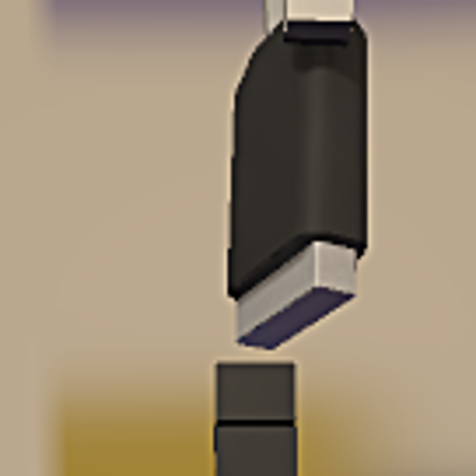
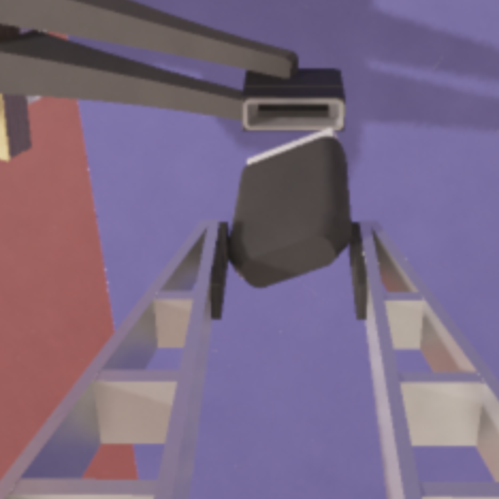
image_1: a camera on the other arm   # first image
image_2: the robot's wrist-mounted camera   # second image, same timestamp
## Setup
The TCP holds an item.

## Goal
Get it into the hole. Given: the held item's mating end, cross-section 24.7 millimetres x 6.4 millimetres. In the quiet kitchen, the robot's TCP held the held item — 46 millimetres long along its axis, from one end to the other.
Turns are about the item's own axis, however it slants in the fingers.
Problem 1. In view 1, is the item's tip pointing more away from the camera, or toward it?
Toward

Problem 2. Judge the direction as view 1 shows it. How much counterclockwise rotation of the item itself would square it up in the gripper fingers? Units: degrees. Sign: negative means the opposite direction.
24.4

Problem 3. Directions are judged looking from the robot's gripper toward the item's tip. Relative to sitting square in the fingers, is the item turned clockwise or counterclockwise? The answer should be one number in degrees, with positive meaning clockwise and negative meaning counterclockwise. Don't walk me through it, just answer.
-24.4

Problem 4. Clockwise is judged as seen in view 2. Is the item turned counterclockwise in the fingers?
Yes

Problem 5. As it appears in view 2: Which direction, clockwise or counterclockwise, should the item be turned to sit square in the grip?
Clockwise
